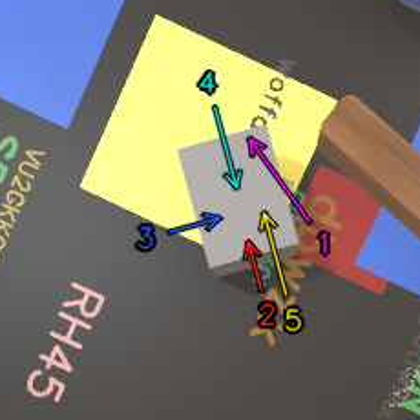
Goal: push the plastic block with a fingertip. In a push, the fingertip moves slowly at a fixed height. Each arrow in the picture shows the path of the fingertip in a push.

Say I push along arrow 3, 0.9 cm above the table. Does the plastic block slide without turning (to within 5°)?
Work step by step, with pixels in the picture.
The push goes from (169, 232) to (219, 218).
In the picture, it goes mostly right.
The center of mass is at (239, 206). Projected to the push's height, it's at (240, 211).
The push's line passes through the center of mass.
Pushing right, through the center of mass, slides it with almost no turn.
Answer: Yes.
